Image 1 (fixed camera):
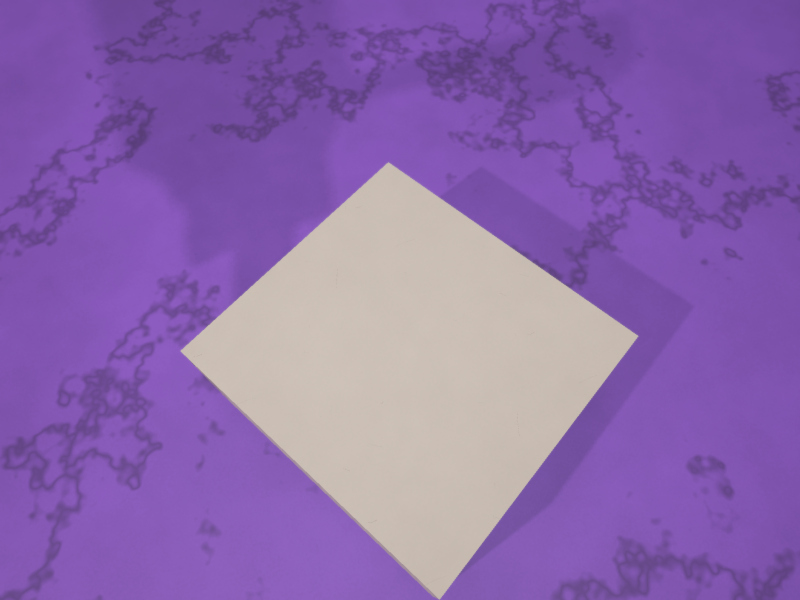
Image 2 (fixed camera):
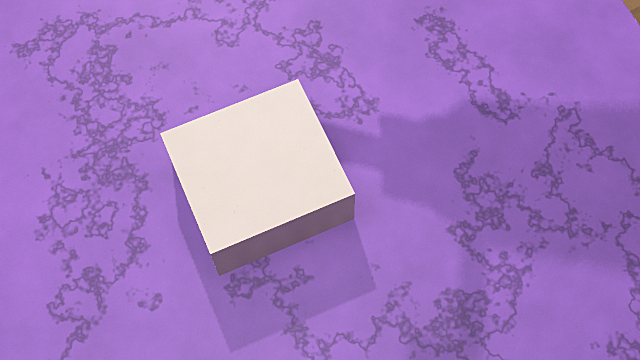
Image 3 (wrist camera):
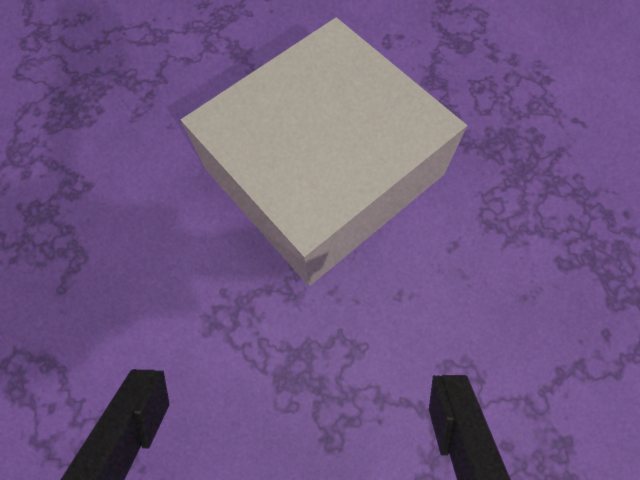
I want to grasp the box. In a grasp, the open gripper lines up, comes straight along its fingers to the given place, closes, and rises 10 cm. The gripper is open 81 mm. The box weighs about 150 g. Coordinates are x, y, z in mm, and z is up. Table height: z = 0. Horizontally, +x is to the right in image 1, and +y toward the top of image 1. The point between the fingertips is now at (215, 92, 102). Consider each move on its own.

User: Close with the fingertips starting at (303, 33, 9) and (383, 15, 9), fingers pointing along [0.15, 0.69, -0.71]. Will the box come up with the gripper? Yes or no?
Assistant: No

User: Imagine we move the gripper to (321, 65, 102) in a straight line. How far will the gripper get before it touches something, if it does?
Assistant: All the way

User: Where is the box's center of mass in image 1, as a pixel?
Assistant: (409, 368)

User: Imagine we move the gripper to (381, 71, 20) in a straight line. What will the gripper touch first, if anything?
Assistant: The box
